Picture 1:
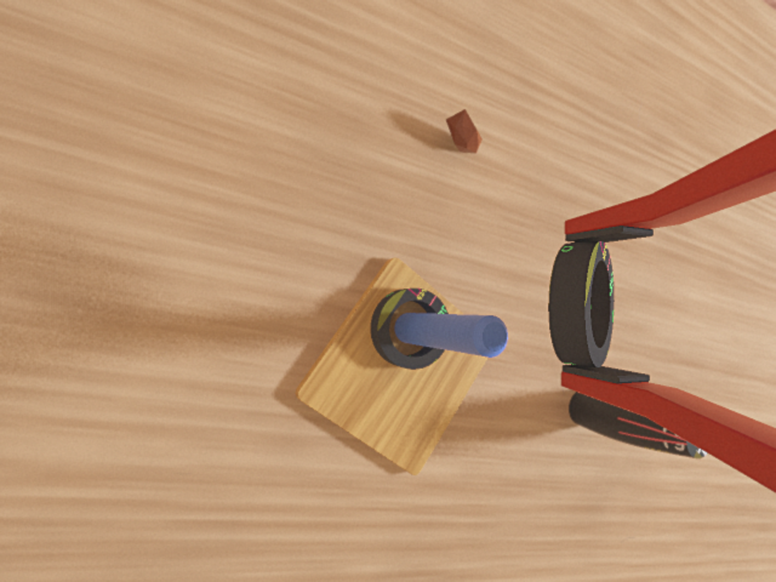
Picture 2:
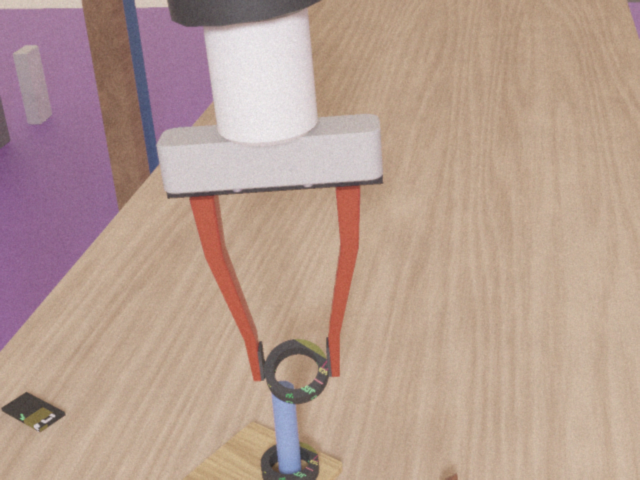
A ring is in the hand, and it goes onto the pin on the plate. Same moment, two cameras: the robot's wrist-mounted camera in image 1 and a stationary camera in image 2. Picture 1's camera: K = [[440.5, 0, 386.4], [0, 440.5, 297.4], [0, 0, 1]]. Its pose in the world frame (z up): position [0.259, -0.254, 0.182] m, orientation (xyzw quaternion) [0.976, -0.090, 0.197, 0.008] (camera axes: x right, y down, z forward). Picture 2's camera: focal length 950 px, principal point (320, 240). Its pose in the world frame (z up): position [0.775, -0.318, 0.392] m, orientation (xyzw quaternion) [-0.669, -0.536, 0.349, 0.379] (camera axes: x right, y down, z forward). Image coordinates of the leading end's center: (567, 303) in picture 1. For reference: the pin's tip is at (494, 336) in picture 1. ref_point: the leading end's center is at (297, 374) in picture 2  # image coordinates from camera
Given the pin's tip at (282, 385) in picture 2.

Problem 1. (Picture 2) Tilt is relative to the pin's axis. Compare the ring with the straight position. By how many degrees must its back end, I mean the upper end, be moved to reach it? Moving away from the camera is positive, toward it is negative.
+29.2°
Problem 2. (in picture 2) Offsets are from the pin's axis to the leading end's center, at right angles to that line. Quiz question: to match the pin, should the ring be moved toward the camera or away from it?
Away from it
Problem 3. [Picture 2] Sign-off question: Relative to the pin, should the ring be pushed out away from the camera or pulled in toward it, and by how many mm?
Out away from the camera, 14 mm
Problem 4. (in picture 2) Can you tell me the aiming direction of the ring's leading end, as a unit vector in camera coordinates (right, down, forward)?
[0.08, 0.54, 0.84]
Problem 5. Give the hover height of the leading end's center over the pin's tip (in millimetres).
16
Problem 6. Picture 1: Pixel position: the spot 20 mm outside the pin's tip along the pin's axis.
(540, 341)
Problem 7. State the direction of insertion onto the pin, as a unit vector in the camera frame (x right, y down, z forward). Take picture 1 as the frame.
[-0.39, 0.02, 0.92]
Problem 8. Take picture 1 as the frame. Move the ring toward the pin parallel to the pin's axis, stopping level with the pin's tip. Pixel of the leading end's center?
(528, 303)
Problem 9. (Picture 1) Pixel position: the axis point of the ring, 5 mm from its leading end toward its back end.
(585, 303)
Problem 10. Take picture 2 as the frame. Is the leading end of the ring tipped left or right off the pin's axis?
Right
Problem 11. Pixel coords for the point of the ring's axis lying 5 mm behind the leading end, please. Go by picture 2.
(296, 370)
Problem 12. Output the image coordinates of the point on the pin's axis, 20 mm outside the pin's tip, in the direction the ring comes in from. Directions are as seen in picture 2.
(279, 356)
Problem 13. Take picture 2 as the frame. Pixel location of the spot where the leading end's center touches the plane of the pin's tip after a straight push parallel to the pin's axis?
(299, 398)
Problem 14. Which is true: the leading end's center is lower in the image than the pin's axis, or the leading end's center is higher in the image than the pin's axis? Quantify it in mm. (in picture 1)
11 mm higher
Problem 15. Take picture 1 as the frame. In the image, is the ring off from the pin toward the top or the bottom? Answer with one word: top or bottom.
top
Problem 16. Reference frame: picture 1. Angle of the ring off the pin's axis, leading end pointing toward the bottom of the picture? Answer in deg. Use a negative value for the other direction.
-0.4
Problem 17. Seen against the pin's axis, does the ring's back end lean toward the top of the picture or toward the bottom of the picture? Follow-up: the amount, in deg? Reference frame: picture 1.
0.4 degrees down
